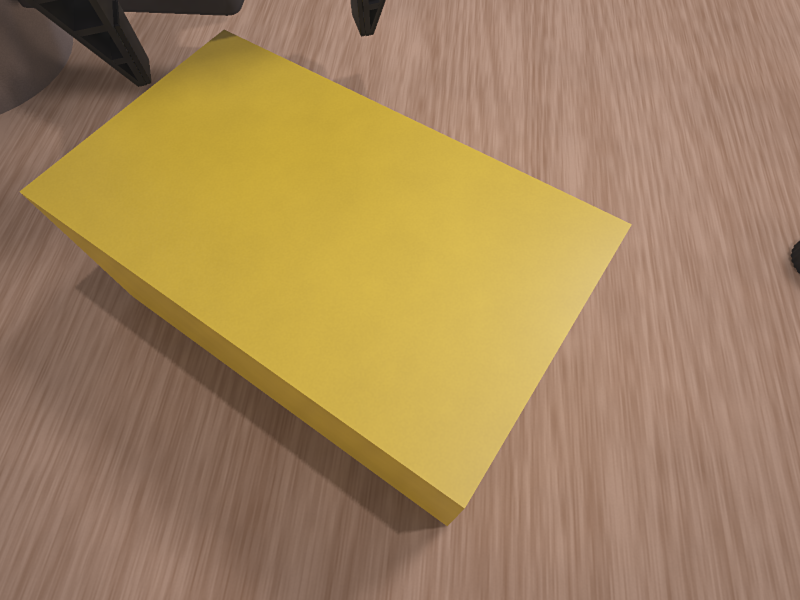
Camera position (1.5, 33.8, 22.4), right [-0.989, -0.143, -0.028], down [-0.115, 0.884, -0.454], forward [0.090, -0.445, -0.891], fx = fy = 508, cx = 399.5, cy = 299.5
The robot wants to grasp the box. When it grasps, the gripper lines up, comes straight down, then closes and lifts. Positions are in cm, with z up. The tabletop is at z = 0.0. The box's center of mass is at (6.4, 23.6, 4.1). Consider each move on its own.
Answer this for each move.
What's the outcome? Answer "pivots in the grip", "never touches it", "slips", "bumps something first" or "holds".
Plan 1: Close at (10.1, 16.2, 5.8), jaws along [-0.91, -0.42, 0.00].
bumps something first
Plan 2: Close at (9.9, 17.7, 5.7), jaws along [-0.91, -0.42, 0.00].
bumps something first
